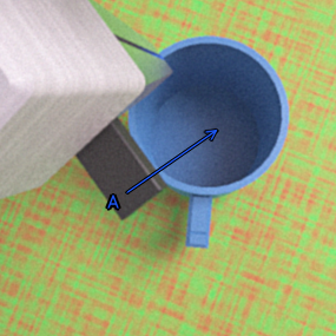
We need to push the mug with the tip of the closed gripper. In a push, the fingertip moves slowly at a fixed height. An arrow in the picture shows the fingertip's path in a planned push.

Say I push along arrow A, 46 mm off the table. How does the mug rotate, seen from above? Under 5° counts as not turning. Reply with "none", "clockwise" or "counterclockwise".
none

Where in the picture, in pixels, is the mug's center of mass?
[205, 140]
